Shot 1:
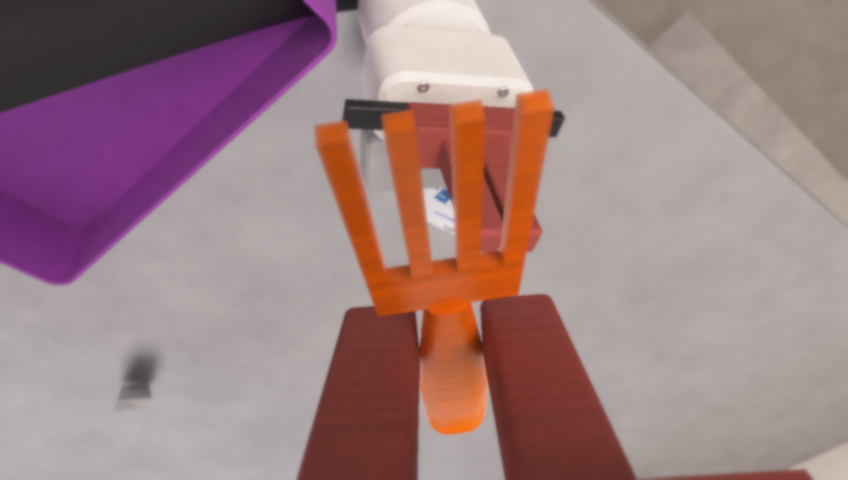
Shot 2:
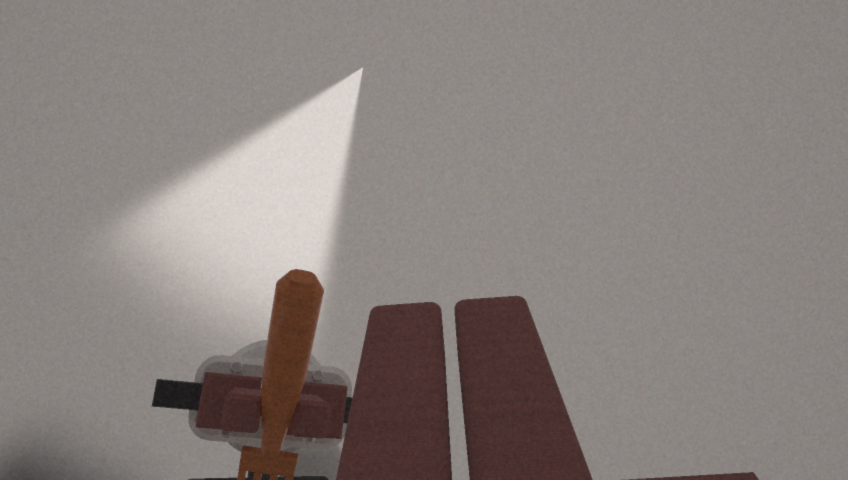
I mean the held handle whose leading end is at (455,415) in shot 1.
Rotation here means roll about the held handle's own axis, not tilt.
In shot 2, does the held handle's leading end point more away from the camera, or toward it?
Toward

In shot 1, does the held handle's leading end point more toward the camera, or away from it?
Away

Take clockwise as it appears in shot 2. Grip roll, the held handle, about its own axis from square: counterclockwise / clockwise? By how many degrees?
5° clockwise
